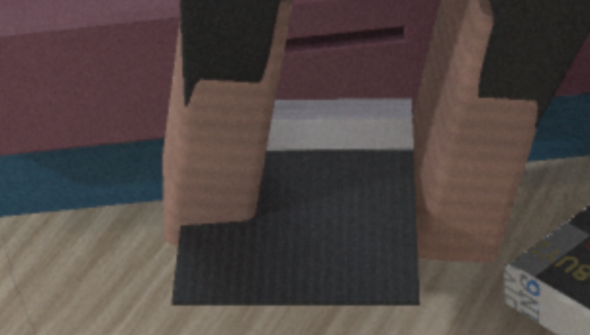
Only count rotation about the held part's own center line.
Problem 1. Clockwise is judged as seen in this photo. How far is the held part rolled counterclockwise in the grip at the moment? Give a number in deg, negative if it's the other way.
10

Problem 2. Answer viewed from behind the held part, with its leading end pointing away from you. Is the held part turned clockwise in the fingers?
no

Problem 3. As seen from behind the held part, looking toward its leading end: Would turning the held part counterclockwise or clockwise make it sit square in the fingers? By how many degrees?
clockwise, 10°

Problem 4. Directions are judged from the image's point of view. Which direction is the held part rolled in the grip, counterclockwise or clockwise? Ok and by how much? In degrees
counterclockwise, 10°
